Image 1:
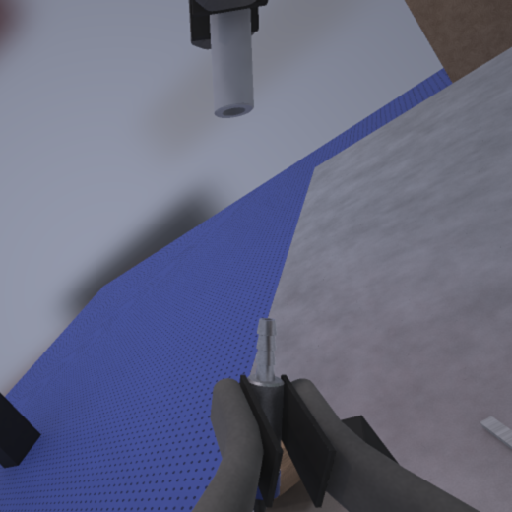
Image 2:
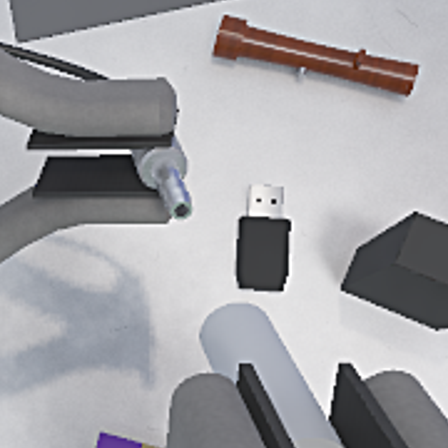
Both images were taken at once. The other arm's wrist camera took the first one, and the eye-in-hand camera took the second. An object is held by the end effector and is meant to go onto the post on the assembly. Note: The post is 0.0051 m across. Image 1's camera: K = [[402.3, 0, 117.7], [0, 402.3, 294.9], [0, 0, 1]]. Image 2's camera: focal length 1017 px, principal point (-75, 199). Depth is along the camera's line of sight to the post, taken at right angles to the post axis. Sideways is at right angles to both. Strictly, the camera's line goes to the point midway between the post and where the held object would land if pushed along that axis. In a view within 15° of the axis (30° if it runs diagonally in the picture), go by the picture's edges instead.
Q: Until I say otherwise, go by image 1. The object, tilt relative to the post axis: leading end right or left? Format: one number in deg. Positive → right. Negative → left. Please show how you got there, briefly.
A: Leading end at (233, 111)
20 mm back along its center line: (230, 25)
If it were straight, that would be at (236, 24)
The difference has a component of 6.4 px left
At about 4.39 px/mm, that's 6.4 / 4.39 = 1.5 mm
Its rear end leans asin(1.5 / 20) = 4° that way, so its leading end points right
=> 4

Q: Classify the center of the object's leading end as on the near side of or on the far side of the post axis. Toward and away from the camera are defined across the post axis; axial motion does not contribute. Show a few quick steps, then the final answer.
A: Image 1: leading end at (233, 111), post at (267, 319)
Image 2: leading end at (234, 331), post at (181, 210)
Let g be the gap along the axis, d the offset away from image 1's camera, and s the offset to the right in image 1
s ≈ -10.0 mm
In image 1 it looks 50.2 mm out along the axis: 0.99 g + 0.16 d + 0.01 s = 50.2
In image 2 it looks 0.1 mm across the axis (right is positive): 0.83 d - 0.56 s = 0.1
Solving: g = 51.9 mm, d = -6.6 mm
=> near side

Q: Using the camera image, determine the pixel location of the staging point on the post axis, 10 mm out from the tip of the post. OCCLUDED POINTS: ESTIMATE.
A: (268, 281)

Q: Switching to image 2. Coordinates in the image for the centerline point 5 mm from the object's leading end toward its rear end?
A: (245, 352)

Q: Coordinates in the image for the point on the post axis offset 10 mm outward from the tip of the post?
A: (193, 238)

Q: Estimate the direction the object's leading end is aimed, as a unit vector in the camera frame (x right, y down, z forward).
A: [0.01, -0.41, 0.91]

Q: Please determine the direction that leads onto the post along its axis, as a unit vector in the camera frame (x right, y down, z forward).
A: [0.01, -0.48, 0.88]

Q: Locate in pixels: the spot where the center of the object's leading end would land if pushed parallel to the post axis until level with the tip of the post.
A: (159, 157)

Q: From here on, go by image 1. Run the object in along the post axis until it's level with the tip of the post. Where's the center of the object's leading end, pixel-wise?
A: (227, 321)
